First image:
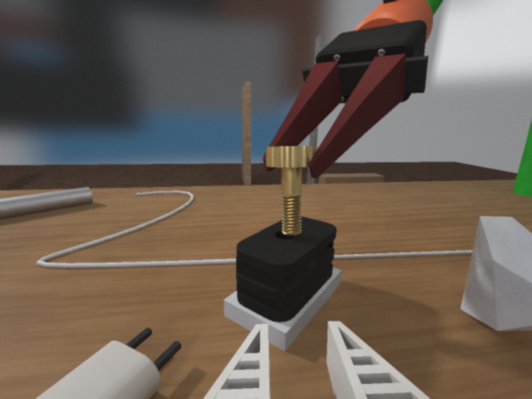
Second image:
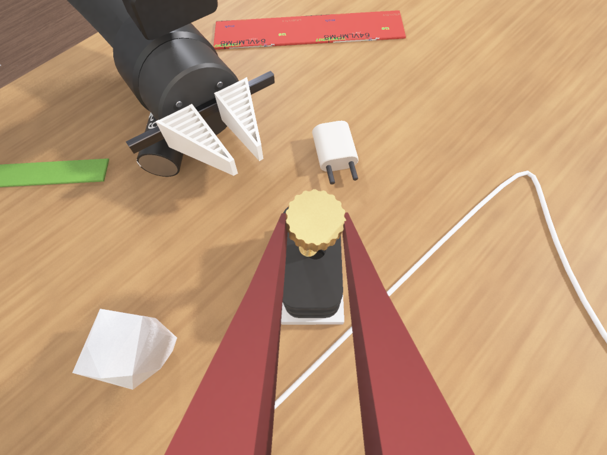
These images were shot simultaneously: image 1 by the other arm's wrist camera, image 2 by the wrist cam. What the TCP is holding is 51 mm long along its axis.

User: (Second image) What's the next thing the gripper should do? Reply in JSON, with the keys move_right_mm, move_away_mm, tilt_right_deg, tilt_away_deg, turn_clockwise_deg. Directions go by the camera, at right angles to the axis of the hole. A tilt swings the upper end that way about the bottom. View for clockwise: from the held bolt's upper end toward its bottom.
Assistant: {"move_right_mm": 4.4, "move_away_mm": -0.2, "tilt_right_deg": -5, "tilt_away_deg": 4, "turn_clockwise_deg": 0}
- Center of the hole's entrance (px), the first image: [285, 234]
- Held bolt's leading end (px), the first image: [291, 232]
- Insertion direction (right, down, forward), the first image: [-0.02, 0.96, 0.29]
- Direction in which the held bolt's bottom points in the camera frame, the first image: [0.02, 0.98, 0.18]
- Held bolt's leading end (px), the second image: [308, 247]
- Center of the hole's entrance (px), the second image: [315, 249]
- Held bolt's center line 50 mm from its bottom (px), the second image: [315, 216]
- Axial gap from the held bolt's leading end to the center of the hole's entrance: 2.8 mm
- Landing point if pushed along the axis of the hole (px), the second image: [308, 249]
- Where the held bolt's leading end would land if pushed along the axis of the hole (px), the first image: [291, 236]

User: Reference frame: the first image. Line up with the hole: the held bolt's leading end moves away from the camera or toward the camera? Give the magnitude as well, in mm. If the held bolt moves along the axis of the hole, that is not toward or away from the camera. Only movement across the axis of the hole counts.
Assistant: Away, 2.3 mm

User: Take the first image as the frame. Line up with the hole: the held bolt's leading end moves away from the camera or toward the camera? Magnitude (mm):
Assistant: Away, 2.3 mm
